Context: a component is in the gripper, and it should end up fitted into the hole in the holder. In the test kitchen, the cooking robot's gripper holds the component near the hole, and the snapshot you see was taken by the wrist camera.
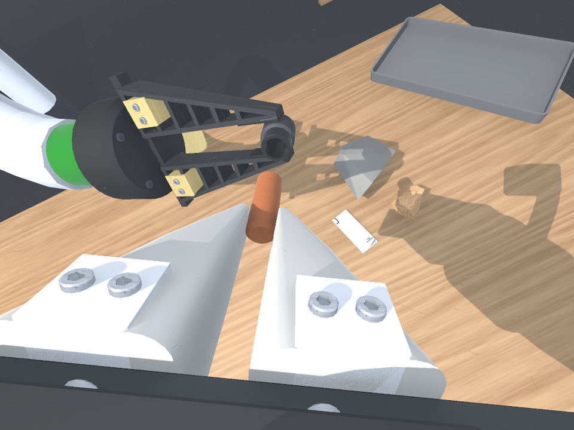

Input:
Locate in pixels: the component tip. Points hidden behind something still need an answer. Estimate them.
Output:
(269, 180)
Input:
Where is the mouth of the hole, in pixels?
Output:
(275, 148)
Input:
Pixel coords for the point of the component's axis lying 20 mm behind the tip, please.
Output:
(265, 208)
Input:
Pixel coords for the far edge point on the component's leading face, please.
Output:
(268, 187)
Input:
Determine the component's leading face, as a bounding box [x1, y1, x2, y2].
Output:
[260, 172, 279, 188]
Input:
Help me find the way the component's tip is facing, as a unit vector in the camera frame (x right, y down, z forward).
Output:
[0.06, -0.65, 0.75]
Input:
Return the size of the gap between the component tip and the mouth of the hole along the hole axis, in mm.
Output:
26
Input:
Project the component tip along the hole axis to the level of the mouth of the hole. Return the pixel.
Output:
(275, 151)
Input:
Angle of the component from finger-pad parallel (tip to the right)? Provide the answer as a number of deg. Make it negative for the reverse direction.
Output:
-1
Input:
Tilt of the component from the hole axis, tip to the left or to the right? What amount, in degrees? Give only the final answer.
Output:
1 degree left
